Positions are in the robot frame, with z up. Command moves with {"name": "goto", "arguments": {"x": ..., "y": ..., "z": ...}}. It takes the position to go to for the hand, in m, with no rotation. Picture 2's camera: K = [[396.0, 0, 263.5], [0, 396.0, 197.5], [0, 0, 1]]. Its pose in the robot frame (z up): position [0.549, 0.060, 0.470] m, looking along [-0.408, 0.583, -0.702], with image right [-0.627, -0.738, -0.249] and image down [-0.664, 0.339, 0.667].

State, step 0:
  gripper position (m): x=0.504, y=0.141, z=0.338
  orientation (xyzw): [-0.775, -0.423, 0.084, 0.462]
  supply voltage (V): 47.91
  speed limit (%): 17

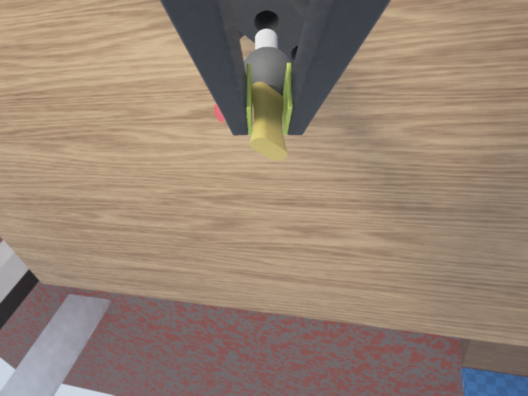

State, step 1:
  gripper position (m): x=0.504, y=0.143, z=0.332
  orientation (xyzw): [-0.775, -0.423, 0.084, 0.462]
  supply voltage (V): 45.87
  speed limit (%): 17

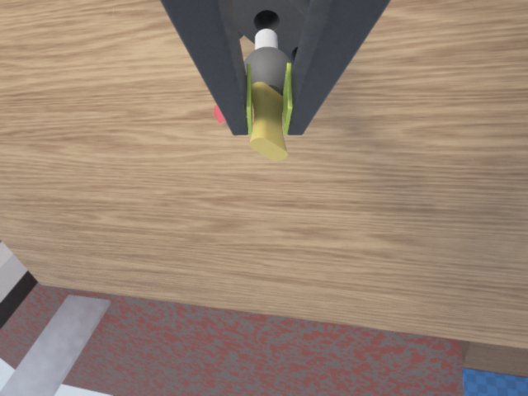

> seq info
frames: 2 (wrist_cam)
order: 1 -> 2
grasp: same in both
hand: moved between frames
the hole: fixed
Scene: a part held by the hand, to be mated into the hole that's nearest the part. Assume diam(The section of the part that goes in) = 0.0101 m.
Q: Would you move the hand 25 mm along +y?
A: {"name": "goto", "arguments": {"x": 0.504, "y": 0.168, "z": 0.332}}
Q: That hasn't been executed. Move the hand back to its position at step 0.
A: {"name": "goto", "arguments": {"x": 0.504, "y": 0.141, "z": 0.338}}
